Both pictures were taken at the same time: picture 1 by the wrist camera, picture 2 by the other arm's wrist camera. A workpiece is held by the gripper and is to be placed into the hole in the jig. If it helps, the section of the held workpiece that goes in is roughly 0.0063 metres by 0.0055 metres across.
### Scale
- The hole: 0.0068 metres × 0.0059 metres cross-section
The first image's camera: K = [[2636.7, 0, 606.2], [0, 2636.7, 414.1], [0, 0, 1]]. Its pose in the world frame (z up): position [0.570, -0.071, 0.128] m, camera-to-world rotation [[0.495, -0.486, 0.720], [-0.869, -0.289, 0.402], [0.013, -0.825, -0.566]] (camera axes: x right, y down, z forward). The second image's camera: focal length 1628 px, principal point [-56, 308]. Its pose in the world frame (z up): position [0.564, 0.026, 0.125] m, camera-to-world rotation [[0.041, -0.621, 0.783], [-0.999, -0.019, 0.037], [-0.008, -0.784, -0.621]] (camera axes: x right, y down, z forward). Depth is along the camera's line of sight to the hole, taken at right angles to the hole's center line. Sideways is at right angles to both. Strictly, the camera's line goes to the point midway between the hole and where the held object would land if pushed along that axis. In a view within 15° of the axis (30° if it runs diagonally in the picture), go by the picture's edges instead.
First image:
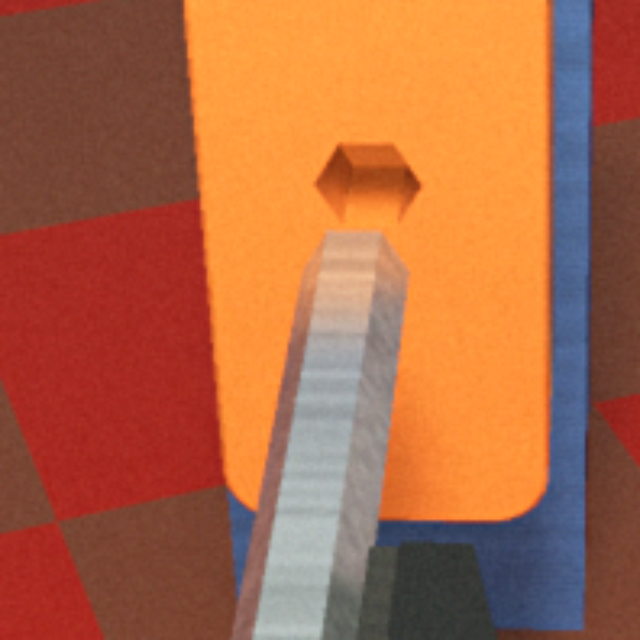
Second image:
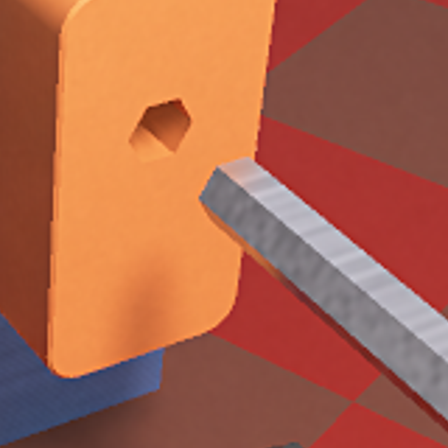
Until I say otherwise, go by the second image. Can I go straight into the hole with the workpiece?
Yes. It's lined up and straight, so push it straight in.
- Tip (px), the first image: [356, 267]
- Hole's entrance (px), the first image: [368, 185]
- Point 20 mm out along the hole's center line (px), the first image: [338, 362]
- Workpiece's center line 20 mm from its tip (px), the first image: [325, 463]
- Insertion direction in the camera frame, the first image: [0.01, -0.57, 0.82]
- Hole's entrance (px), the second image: [160, 131]
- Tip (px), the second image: [226, 186]
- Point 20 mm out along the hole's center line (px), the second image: [297, 250]
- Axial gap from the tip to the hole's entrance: 10.0 mm
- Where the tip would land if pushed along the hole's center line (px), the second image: [162, 130]
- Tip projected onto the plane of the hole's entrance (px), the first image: [370, 184]
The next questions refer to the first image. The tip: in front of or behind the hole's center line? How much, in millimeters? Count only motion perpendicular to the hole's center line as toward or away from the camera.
0.1 mm in front
